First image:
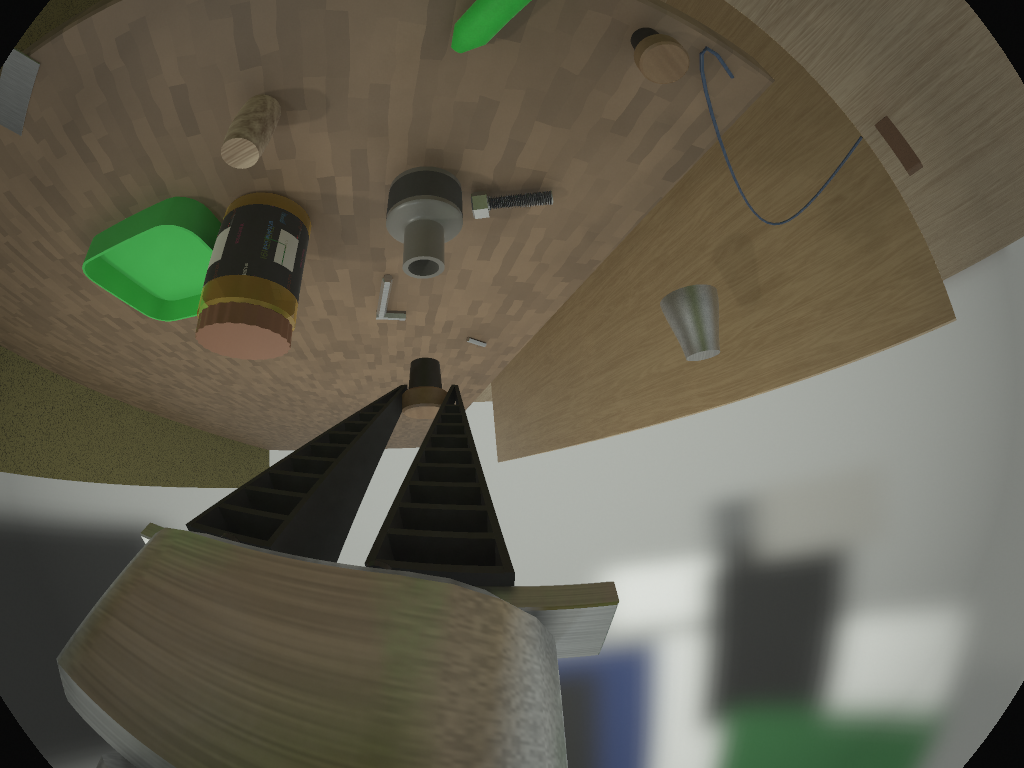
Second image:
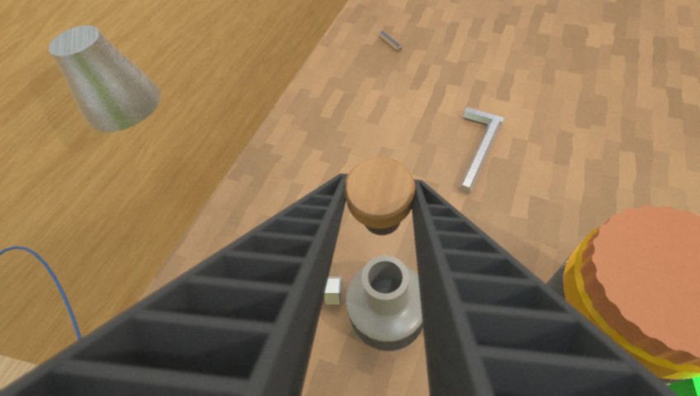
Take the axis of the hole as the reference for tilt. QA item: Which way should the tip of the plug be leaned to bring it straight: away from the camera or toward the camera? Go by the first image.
The tip should be leaned 7° toward the camera.

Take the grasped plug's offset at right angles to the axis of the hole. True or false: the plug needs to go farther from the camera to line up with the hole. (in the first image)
False

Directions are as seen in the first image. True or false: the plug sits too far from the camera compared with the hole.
True

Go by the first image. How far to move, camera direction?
1.2 mm toward the camera.
